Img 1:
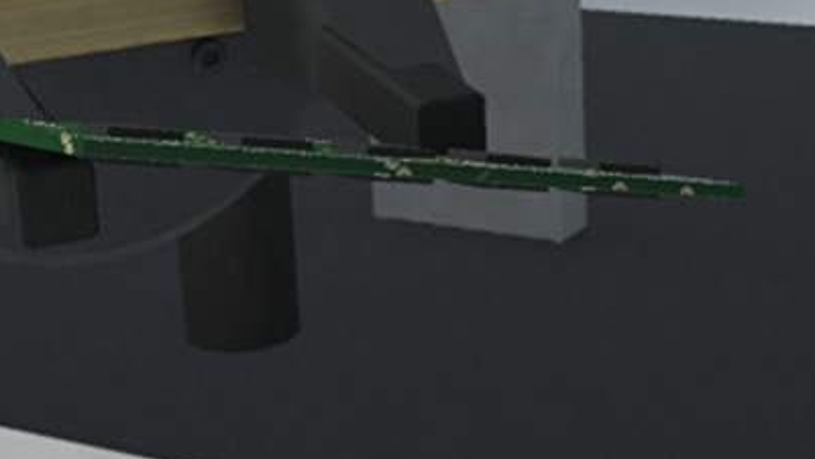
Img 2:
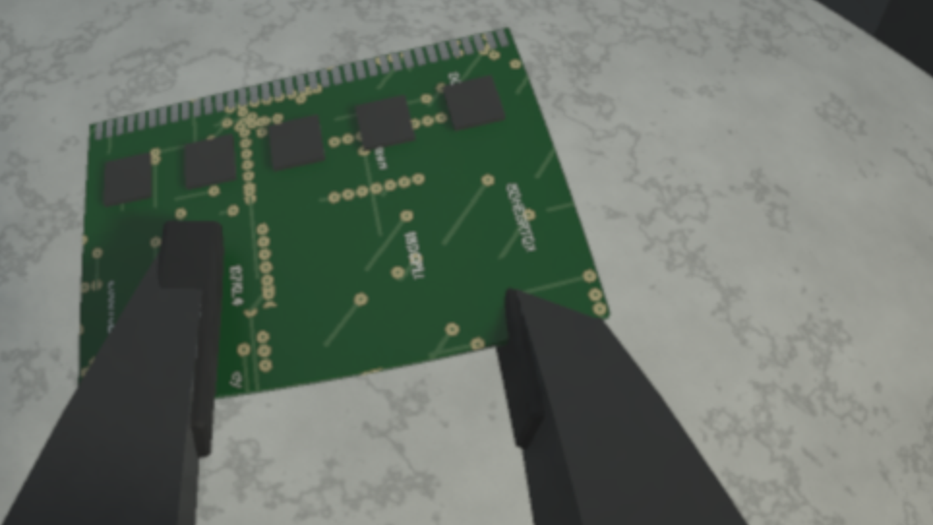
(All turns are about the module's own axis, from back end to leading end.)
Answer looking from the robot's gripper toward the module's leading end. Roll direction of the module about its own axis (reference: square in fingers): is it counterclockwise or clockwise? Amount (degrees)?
Counterclockwise, 13 degrees
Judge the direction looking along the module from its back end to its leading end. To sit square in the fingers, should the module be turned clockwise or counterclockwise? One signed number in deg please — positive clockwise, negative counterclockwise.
+13
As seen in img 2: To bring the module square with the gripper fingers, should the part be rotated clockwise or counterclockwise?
Clockwise
